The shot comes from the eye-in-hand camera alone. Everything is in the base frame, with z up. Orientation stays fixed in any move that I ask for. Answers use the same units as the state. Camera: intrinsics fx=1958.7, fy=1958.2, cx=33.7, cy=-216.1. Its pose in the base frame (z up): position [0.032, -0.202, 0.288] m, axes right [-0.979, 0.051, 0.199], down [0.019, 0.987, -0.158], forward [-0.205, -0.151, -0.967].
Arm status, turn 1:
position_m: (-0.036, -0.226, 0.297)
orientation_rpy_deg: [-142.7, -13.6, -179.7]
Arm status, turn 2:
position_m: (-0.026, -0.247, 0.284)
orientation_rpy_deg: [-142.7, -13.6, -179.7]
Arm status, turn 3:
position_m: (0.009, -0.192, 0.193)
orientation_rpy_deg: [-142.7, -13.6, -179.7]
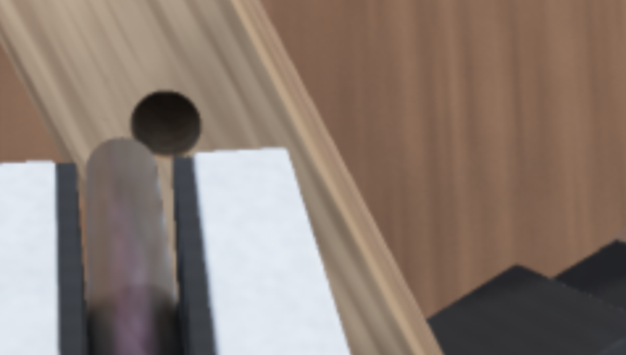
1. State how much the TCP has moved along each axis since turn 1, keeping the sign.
(0.045, 0.034, -0.104)
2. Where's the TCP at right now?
(0.009, -0.192, 0.193)
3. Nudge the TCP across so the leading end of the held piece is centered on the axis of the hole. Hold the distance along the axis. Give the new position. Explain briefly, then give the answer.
Now at (0.009, -0.192, 0.193)
Move by (-0.003, 0.002, 0.000)
x: 0.009 - 0.003 = 0.006
y: -0.192 + 0.002 = -0.190
z: 0.193 + 0.000 = 0.193
Answer: (0.006, -0.190, 0.193)
